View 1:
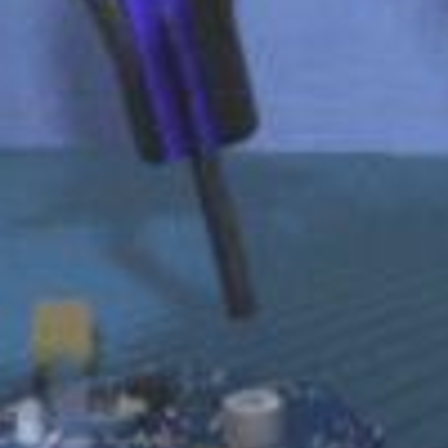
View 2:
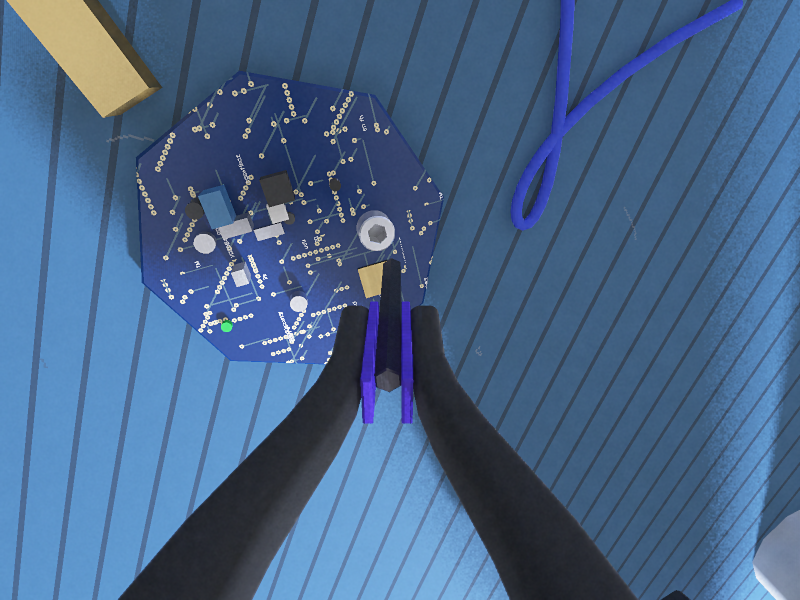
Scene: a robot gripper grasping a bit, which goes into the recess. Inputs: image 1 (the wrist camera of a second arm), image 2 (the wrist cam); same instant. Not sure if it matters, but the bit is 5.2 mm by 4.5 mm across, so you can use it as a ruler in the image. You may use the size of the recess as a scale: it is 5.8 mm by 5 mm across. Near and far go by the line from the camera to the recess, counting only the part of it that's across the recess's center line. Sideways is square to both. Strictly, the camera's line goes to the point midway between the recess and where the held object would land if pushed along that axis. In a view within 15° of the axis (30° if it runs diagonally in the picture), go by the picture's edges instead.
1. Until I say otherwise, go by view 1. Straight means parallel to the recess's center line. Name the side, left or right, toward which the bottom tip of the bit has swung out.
right
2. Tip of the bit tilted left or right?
Right
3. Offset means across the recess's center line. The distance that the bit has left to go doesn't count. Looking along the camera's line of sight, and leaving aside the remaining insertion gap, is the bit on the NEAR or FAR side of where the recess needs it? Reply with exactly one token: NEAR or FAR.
NEAR
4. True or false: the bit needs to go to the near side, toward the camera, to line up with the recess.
False
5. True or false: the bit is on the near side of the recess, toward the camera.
True
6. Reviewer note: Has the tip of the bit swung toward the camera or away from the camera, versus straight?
The tip has swung 2° toward the camera.
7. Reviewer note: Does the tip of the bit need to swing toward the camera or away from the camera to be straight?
The tip needs to swing 2° away from the camera.
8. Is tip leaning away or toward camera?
toward
